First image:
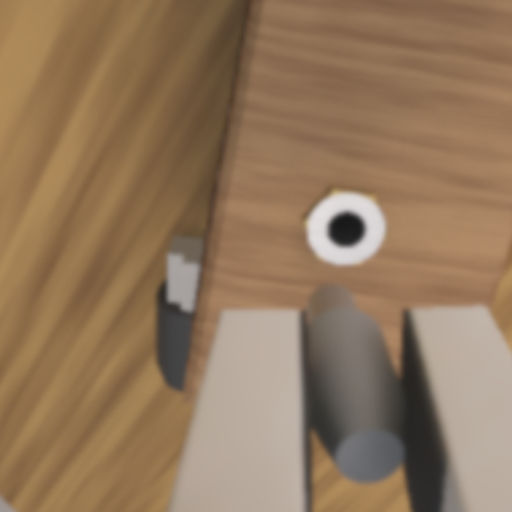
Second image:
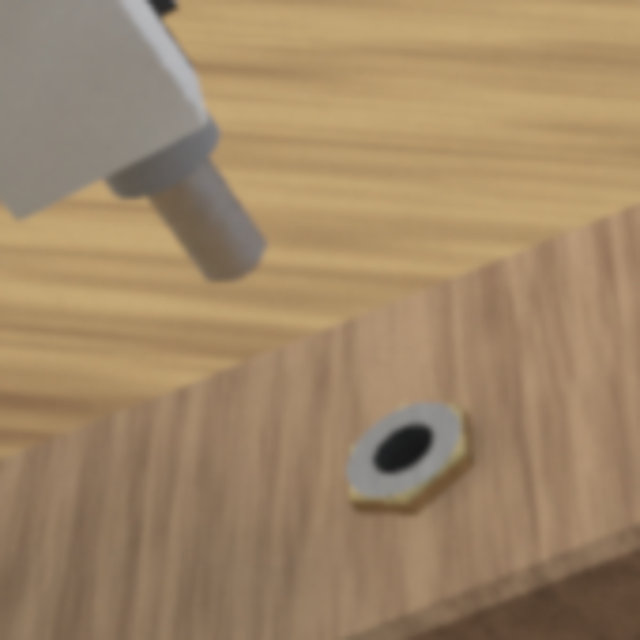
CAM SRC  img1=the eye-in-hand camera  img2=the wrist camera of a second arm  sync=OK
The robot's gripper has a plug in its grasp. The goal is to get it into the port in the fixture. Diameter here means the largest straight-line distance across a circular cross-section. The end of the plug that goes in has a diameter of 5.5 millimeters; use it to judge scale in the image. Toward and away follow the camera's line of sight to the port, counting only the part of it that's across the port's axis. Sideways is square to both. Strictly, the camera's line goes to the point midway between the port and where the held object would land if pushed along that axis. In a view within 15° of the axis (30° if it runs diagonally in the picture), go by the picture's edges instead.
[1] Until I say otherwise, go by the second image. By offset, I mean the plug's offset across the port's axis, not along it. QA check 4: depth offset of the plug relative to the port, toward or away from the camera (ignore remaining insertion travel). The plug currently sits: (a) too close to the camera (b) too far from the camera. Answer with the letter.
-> a
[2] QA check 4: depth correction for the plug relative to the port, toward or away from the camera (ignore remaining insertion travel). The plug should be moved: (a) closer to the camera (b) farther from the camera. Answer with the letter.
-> b
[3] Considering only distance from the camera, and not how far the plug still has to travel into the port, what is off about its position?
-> It is too close to the camera
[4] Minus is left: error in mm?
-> -2.3 mm
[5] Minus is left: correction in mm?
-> 2.3 mm
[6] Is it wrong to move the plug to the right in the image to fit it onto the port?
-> No
